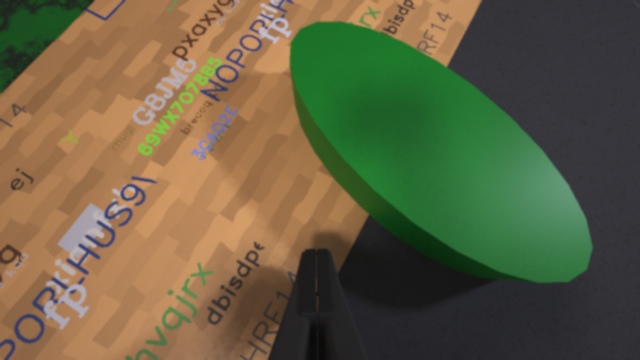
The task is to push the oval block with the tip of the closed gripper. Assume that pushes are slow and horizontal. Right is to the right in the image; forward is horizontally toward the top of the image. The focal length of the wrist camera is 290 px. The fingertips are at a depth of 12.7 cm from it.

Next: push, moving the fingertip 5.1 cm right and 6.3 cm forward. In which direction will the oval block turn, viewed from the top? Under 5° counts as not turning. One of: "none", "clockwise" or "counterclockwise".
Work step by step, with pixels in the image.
The push goes from [316, 272] to [420, 139].
In the image, it goes mostly up.
The center of mass is at [412, 151]. Projected to the push's height, it's at [409, 154].
The push's line passes through the center of mass.
Pushing up, through the center of mass, slides it with almost no turn.
Answer: none

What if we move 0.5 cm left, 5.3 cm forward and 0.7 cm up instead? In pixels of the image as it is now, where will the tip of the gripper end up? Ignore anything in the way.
[307, 152]

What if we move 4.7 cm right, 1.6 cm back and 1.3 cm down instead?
[417, 307]

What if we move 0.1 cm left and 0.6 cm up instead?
[315, 272]

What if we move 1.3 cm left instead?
[287, 272]
